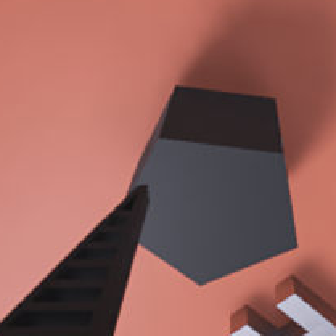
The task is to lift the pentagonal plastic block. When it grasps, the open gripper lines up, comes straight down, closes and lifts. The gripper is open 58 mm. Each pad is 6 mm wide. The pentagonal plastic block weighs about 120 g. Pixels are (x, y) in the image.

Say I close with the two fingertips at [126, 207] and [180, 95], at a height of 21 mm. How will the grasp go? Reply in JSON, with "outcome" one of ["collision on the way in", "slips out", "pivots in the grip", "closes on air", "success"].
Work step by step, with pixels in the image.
Way in: clear.
The fingers overlap it by 19 mm from their tips.
Width at the pads: 46 mm
Once gripped, the pads press on it about 20° from head-on.
Weight: about 120 g
Center of mass: [214, 178], 29 mm horizontally from the middle of where it's gripped
The pads can hold that.
Answer: {"outcome": "success"}
